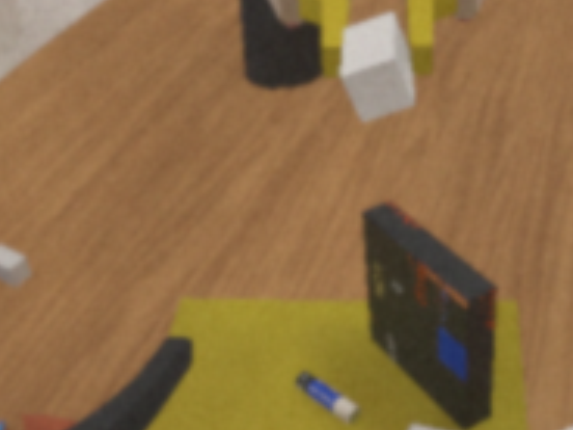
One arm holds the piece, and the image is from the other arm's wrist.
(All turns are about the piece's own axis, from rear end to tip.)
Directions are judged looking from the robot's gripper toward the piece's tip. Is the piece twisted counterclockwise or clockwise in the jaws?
Clockwise
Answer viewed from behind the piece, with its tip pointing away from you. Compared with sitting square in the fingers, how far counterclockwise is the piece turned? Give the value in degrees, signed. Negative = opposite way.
-19.5
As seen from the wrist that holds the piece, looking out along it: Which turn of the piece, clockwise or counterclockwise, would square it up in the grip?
Counterclockwise
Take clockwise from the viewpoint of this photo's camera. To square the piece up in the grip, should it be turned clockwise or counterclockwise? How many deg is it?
Clockwise, 19.5°
